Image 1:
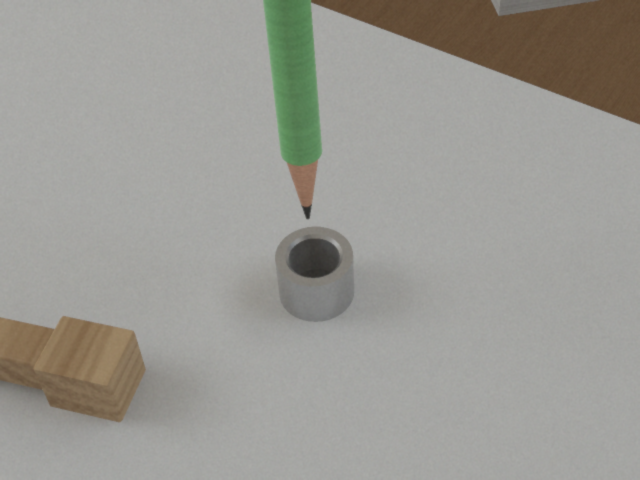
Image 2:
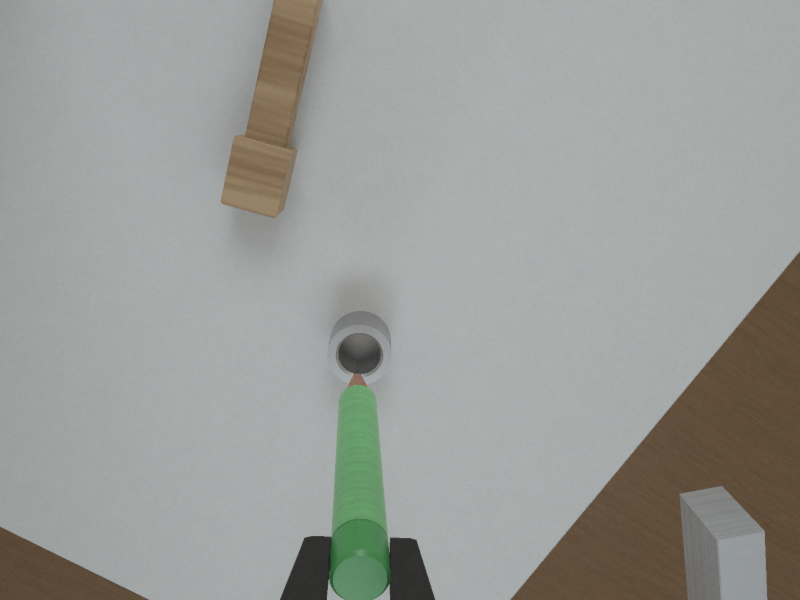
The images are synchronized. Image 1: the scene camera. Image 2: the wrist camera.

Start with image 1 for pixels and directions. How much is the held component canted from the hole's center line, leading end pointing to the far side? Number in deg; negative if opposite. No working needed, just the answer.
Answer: -2

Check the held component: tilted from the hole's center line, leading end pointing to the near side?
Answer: Yes

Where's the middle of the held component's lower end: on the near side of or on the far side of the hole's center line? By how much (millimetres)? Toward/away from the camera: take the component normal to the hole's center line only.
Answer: Near side, 0.4 mm

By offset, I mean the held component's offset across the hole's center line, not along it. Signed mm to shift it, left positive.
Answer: -1.3 mm

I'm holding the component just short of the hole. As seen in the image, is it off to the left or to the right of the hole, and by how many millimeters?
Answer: To the left, 1.3 mm

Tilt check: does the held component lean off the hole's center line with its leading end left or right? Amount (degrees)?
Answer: Right, 1 deg

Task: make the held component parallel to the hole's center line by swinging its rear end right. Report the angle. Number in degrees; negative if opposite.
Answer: 1
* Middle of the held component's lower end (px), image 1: (307, 218)
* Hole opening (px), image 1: (314, 255)
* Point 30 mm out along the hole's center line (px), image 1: (310, 206)
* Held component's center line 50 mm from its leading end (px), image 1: (298, 121)
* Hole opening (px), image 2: (359, 355)
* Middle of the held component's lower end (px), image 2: (357, 370)
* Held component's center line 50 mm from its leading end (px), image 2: (357, 418)
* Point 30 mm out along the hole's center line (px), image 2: (357, 378)
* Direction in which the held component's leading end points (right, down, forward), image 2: [-0.07, -0.26, 0.96]
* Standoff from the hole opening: 23.5 mm
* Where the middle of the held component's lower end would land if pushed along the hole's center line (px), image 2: (358, 353)
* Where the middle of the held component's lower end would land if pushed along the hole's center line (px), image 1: (311, 256)
